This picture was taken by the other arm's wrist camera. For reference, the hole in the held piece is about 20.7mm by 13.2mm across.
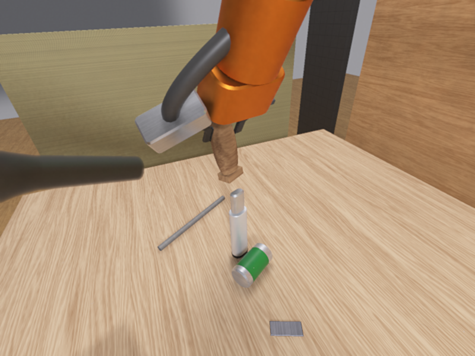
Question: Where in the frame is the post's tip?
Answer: [237, 191]
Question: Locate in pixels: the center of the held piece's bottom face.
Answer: [231, 176]
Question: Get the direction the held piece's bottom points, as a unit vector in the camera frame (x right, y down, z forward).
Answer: [0.17, 0.84, 0.51]
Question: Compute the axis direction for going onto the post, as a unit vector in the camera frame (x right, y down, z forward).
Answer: [0.04, 0.83, 0.55]
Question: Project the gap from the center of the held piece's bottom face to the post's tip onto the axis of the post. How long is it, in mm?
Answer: 18.0 mm
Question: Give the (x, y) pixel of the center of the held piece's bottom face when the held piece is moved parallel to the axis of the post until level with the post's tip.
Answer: [232, 188]
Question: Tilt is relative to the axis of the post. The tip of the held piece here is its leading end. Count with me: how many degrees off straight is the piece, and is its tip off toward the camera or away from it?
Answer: 3 degrees, toward the camera.
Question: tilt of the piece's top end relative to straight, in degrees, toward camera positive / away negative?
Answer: -3°
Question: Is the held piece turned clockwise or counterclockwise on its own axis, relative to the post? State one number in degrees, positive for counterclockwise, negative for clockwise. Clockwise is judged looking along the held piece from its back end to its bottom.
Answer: 5
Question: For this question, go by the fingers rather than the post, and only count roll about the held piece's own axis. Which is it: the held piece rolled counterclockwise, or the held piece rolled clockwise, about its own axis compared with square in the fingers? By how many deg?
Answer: counterclockwise, 17°
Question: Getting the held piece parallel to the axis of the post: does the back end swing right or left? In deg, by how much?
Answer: right, 8°
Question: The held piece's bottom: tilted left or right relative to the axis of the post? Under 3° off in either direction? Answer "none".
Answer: right
